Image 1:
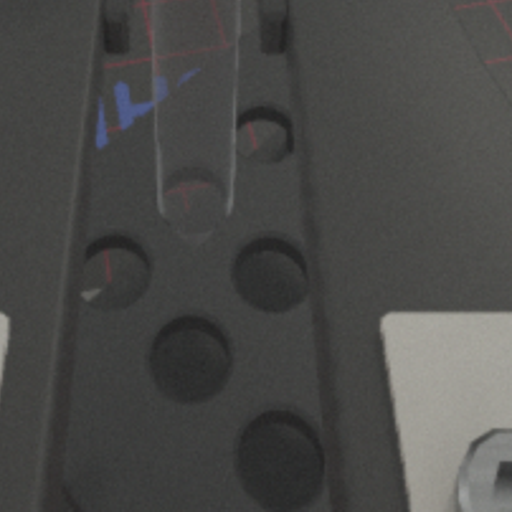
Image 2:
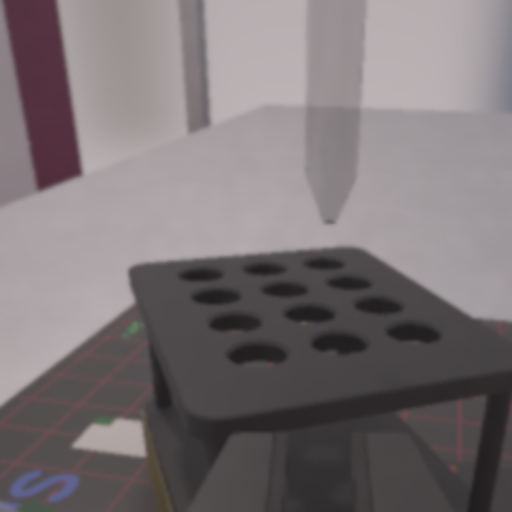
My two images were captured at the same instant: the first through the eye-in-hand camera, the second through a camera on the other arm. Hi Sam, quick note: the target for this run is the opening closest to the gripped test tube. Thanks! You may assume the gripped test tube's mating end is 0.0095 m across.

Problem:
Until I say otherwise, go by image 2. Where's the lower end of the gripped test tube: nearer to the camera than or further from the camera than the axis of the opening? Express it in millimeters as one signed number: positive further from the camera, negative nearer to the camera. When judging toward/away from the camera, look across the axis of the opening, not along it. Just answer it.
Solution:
+1.8
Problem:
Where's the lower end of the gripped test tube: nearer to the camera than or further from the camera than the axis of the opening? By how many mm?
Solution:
1.8 mm further
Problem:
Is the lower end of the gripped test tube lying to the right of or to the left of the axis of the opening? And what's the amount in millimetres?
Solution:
2.8 mm left
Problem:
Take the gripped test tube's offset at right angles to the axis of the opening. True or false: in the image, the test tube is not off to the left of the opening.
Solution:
False
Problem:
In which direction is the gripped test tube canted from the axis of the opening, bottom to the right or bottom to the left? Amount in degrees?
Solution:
0°
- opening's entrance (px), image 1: (190, 354)
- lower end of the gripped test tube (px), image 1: (195, 236)
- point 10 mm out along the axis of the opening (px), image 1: (189, 316)
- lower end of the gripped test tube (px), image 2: (329, 222)
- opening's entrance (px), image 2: (339, 341)
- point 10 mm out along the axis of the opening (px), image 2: (341, 294)
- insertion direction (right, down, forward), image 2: [-0.02, 0.87, 0.49]
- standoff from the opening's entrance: 23.1 mm
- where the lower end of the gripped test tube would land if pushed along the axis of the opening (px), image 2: (325, 337)
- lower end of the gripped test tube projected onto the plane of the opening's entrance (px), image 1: (195, 330)
